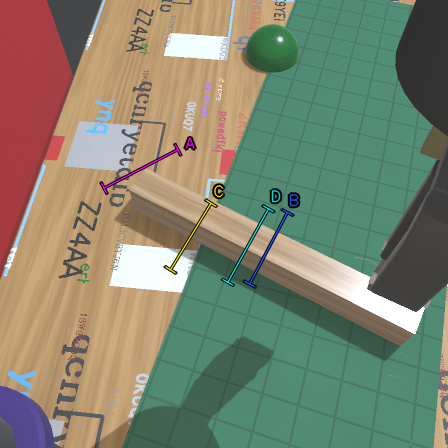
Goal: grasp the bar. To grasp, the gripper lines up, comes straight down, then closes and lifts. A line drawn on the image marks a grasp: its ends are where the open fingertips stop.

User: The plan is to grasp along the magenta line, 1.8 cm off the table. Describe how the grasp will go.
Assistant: The fingers miss it, and close on air.
